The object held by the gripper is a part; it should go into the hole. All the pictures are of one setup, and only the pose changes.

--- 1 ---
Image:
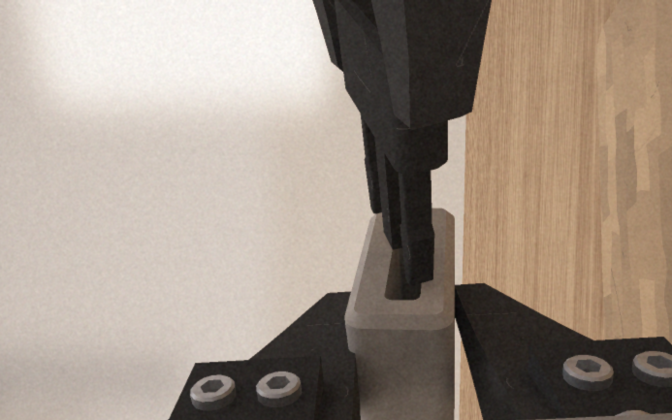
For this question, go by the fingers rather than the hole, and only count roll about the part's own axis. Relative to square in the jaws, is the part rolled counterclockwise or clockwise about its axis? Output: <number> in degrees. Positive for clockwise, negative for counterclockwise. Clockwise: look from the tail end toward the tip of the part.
0
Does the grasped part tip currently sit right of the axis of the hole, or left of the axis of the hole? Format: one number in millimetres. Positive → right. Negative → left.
-1
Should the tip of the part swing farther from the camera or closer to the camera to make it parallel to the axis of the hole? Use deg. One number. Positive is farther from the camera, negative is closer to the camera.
-10
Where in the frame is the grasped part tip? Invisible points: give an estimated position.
x=399, y=240
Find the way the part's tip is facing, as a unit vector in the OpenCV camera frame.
[0.13, 0.73, 0.68]
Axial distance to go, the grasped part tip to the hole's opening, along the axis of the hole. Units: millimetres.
2 mm

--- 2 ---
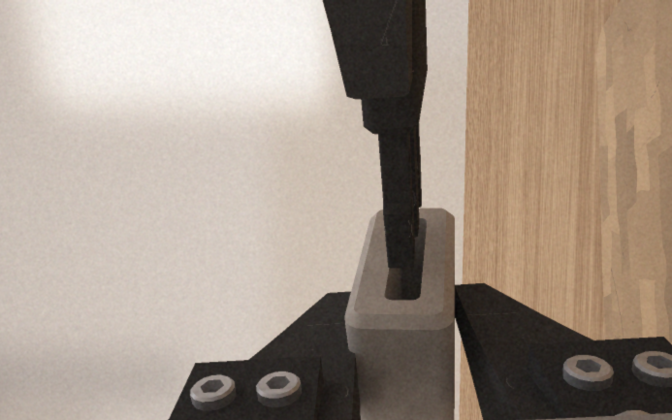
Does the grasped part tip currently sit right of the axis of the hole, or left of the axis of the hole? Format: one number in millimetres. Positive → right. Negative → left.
0
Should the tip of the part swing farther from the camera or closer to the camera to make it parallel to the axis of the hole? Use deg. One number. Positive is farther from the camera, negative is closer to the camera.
0
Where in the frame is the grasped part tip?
x=406, y=231
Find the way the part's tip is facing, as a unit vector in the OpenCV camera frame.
[0.11, 0.83, 0.54]
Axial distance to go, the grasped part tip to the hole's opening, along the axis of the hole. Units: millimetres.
4 mm
